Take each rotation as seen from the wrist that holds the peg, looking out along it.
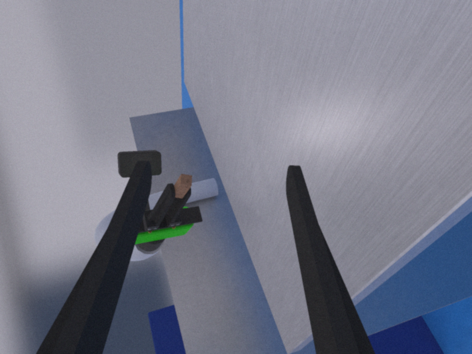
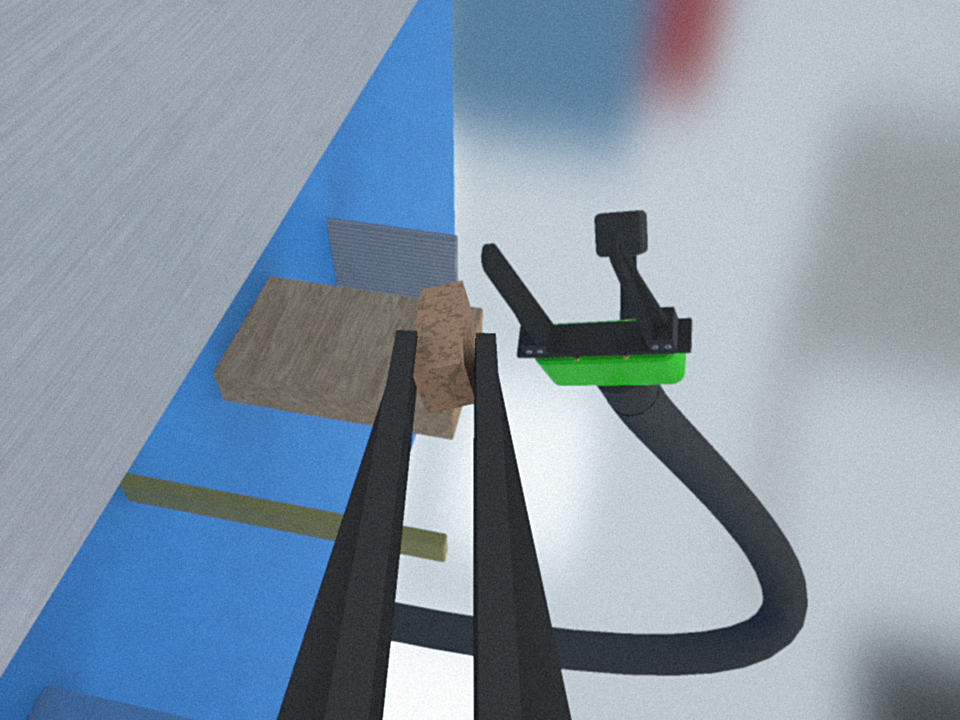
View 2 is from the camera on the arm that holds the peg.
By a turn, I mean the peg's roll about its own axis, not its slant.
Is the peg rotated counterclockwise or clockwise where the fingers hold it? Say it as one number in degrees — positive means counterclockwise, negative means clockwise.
16
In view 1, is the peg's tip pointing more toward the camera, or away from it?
Toward
